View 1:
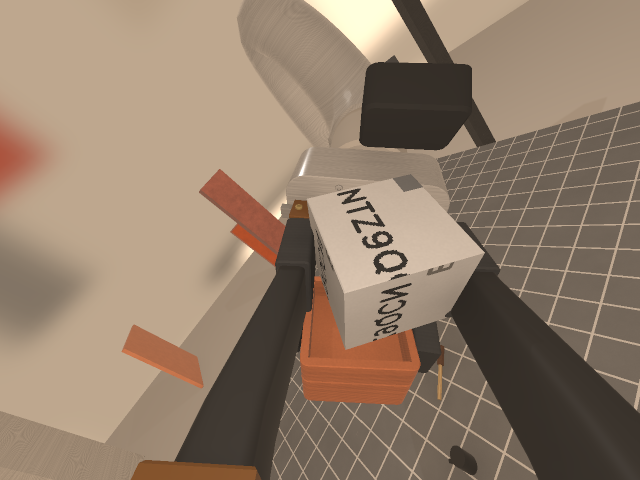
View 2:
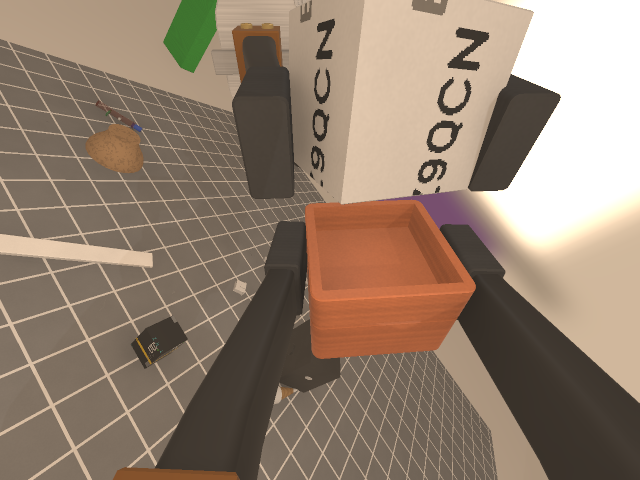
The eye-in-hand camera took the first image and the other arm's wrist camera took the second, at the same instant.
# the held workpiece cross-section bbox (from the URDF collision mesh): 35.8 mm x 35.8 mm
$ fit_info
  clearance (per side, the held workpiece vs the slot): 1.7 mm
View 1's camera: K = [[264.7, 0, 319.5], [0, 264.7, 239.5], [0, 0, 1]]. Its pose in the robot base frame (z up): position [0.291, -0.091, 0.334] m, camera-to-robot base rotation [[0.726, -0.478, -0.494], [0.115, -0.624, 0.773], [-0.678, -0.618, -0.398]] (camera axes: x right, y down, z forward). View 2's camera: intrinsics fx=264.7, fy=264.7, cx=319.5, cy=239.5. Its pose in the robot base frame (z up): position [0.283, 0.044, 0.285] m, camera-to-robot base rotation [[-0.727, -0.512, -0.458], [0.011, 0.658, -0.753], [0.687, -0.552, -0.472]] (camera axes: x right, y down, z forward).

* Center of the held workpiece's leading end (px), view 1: x=374, y=289
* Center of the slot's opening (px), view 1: x=356, y=315
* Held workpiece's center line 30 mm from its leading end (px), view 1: x=382, y=233
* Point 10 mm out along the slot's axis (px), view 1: x=358, y=301
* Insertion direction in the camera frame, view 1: [0.00, 0.78, 0.63]
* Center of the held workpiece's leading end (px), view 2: x=369, y=172
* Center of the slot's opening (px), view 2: x=377, y=239
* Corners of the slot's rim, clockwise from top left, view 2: x=313, y=207, x=414, y=203, x=464, y=282, x=322, y=290
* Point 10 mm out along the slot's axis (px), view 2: x=382, y=214
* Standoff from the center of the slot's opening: 21.9 mm
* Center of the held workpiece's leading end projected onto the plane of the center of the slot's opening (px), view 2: x=360, y=232
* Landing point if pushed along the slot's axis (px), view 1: x=368, y=323

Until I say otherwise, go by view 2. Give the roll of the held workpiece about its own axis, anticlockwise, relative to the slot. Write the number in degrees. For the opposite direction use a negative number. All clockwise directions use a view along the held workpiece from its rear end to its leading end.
18

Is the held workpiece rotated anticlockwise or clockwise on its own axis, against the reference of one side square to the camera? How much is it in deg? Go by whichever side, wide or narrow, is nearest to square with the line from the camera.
Anticlockwise, 35°

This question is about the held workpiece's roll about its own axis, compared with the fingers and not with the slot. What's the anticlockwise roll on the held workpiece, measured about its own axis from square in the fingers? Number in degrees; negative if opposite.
18

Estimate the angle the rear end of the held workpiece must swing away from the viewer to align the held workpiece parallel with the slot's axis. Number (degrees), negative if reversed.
-10

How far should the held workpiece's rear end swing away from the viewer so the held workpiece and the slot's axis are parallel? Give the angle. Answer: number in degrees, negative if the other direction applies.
-10

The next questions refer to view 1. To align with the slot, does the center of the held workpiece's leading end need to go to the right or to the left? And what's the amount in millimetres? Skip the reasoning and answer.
Left, 5.4 mm

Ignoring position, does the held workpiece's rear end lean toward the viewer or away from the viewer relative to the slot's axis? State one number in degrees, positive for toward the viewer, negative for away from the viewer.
9
